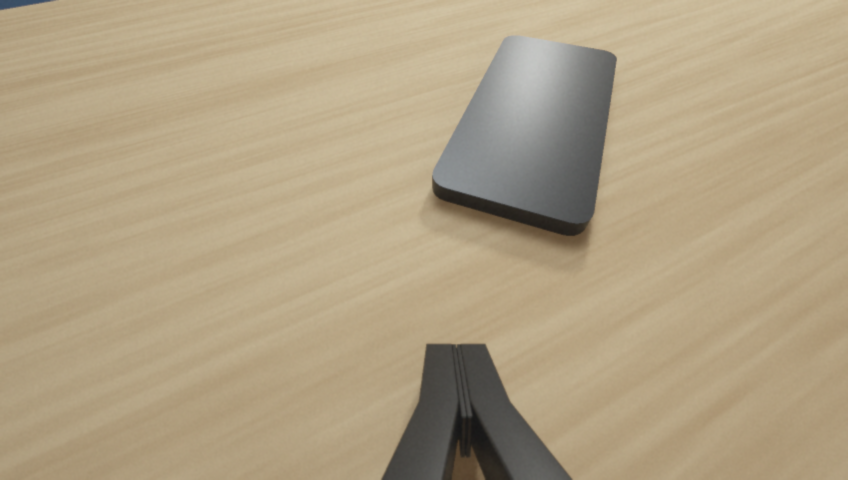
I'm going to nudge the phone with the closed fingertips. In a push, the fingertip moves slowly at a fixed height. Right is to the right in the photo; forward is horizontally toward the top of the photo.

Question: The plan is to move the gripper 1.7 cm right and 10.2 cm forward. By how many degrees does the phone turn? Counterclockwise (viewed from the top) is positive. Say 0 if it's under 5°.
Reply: -6

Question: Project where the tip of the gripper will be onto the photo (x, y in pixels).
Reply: [478, 160]

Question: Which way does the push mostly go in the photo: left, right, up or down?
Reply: up

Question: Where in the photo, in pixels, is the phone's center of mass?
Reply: [536, 113]

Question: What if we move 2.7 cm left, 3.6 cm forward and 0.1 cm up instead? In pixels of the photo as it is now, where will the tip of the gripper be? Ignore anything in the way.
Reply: [386, 270]

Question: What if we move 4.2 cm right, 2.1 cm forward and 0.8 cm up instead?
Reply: [569, 294]
